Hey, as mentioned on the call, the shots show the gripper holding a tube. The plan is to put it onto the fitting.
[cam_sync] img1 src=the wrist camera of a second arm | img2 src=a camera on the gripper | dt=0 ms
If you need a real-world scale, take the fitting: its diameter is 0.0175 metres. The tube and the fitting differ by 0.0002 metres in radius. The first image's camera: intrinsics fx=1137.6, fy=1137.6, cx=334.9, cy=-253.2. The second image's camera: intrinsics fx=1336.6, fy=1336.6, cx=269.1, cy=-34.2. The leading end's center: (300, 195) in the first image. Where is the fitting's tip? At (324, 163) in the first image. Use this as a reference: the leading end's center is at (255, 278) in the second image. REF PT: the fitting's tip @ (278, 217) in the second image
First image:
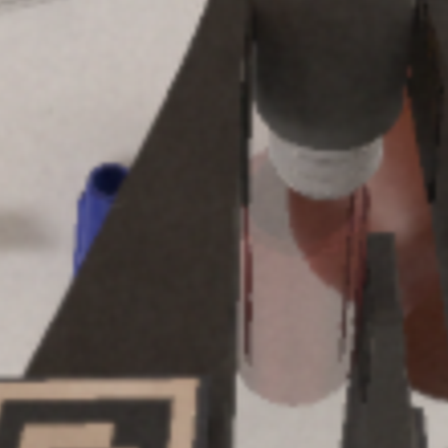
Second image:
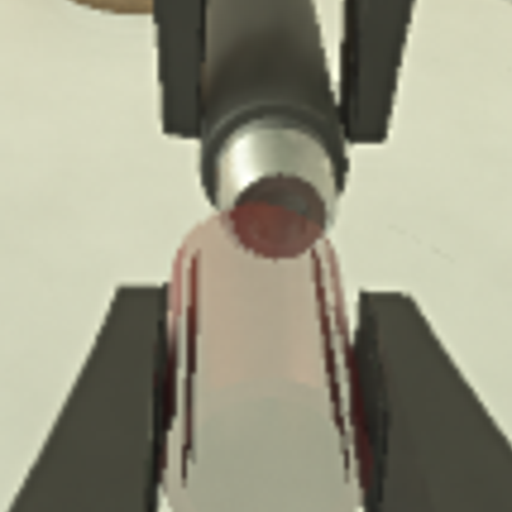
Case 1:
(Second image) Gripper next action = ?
Shift the tube 0.38 cm right and 0.29 cm closer to the camera. Then slide it straight on.
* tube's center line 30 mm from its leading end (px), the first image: (295, 313)
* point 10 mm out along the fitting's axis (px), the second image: (282, 252)
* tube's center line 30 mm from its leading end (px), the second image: (263, 418)
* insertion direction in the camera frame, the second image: [-0.04, -0.30, 0.95]
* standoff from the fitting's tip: 1.12 cm
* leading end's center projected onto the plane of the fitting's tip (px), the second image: (253, 237)
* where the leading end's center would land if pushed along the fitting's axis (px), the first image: (302, 146)

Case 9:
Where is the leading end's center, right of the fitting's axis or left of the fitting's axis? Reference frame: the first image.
left
